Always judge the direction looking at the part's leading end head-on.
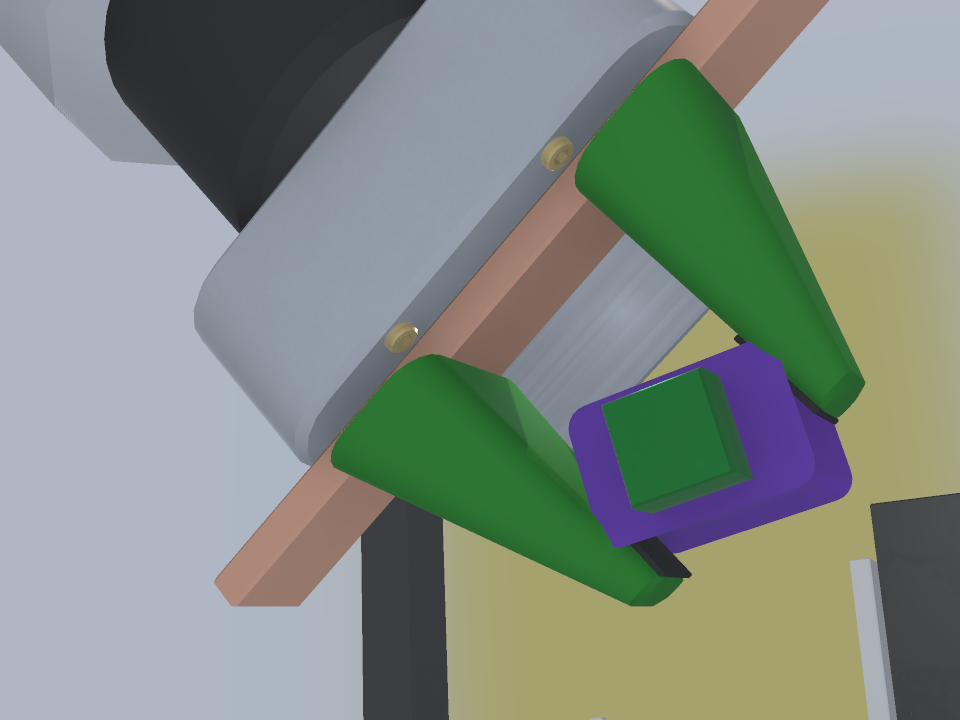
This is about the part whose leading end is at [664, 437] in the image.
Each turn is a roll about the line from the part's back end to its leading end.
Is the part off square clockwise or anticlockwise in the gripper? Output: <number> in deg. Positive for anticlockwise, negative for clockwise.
-27.4
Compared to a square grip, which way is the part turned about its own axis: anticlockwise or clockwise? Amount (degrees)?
clockwise, 27.4°
